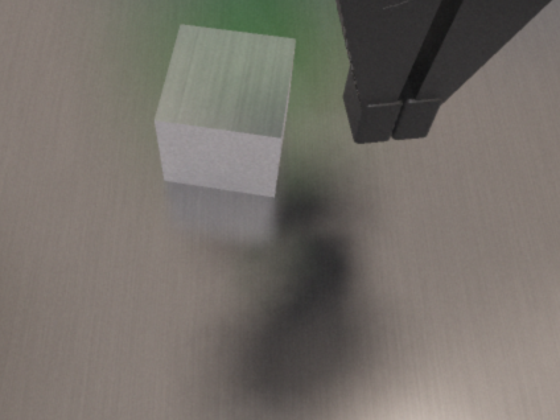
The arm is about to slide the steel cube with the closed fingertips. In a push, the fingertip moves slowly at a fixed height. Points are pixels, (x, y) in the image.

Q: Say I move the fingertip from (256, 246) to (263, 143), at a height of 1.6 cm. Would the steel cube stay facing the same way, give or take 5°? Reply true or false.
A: false
